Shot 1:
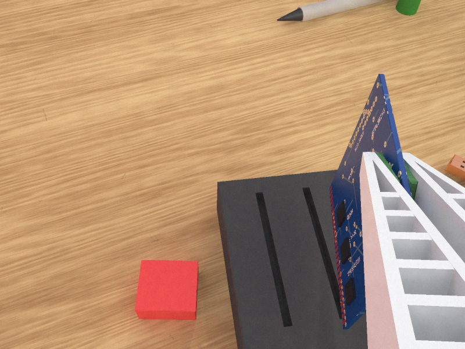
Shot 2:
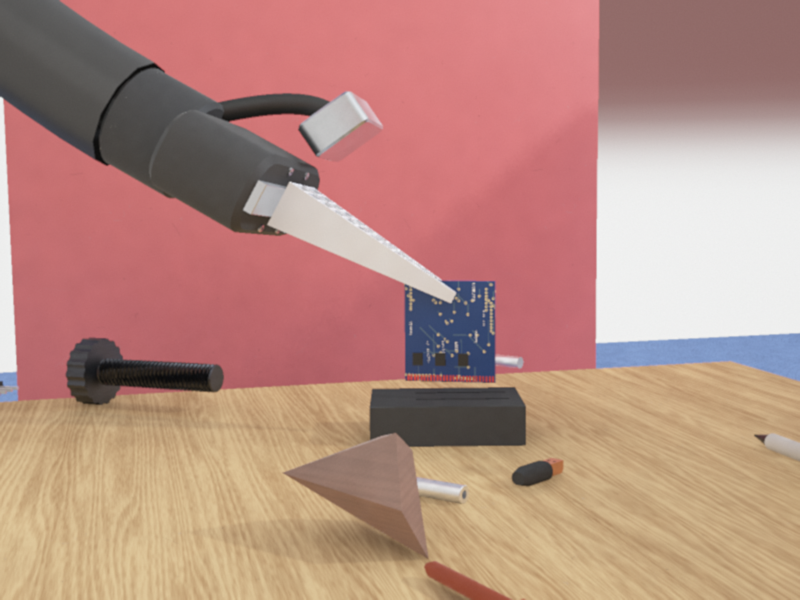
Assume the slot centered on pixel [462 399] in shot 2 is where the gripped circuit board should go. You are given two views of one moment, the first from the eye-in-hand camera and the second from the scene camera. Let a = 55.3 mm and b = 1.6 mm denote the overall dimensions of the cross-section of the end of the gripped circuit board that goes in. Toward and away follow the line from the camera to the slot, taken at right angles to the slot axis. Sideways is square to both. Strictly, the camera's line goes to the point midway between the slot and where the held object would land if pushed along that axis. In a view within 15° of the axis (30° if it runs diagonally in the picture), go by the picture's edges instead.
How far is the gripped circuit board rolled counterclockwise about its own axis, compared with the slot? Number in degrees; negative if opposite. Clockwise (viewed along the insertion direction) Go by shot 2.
-11

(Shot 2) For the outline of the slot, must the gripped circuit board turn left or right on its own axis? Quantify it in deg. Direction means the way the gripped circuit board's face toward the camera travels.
Right, 11 degrees

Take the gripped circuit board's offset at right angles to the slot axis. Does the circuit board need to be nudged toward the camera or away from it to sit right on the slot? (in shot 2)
Away from it

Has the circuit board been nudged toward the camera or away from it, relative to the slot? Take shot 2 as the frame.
Toward it

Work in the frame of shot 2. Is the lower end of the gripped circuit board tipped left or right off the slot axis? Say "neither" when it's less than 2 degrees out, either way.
neither

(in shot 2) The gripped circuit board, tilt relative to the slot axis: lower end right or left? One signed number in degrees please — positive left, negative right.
0
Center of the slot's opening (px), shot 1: [323, 246]
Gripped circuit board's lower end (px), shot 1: [337, 252]
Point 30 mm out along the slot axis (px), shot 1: [342, 209]
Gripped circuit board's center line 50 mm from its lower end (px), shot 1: [382, 176]
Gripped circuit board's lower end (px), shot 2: [450, 381]
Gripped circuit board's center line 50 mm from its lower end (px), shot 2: [449, 300]
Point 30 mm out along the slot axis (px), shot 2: [462, 350]
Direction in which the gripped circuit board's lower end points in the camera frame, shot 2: [0.01, 0.99, 0.11]
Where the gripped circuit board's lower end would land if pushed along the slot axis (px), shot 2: [450, 399]
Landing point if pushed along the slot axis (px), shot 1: [330, 264]

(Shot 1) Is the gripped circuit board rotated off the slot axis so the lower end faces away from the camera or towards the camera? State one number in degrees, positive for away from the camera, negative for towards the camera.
0
